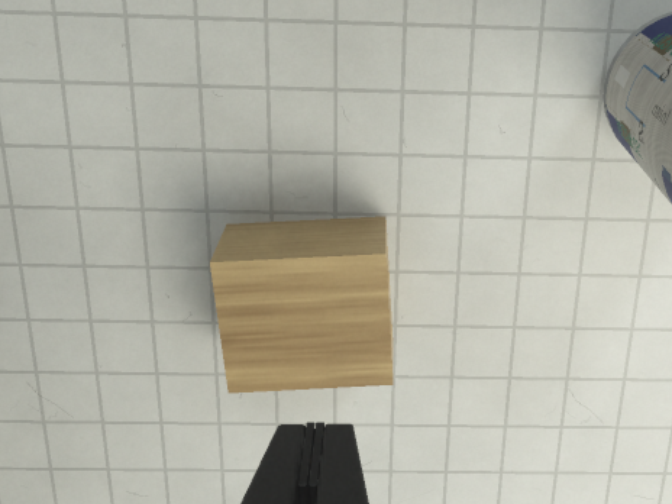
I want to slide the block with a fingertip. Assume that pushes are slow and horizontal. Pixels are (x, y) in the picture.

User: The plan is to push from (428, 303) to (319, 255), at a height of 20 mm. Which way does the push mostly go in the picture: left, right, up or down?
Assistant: left

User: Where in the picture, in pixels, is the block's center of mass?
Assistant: (308, 303)

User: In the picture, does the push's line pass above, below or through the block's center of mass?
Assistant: Above it

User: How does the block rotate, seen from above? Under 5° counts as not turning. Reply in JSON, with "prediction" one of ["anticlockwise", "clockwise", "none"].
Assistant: {"prediction": "anticlockwise"}
